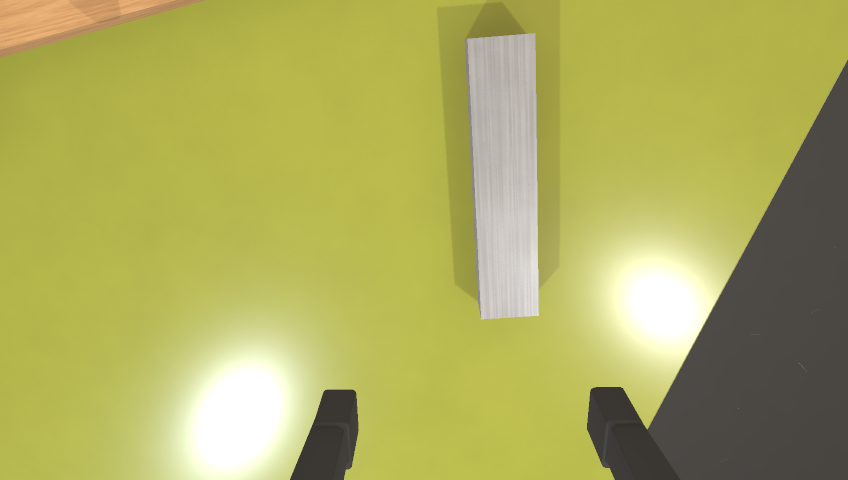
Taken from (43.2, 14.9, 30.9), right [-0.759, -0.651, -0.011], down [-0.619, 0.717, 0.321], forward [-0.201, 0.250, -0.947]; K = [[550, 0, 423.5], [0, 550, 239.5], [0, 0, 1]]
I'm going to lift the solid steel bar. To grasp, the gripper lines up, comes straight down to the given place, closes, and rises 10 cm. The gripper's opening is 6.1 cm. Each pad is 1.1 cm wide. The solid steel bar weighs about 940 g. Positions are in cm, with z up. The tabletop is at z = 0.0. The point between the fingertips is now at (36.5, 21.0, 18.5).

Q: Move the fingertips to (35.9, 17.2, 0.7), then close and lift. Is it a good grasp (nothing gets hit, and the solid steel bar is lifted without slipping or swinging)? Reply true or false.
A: true

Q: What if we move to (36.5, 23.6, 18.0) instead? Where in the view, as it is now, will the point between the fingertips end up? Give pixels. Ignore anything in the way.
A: (408, 459)

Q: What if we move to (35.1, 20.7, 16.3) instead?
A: (507, 387)

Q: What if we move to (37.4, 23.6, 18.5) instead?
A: (384, 452)

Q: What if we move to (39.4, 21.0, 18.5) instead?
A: (387, 345)
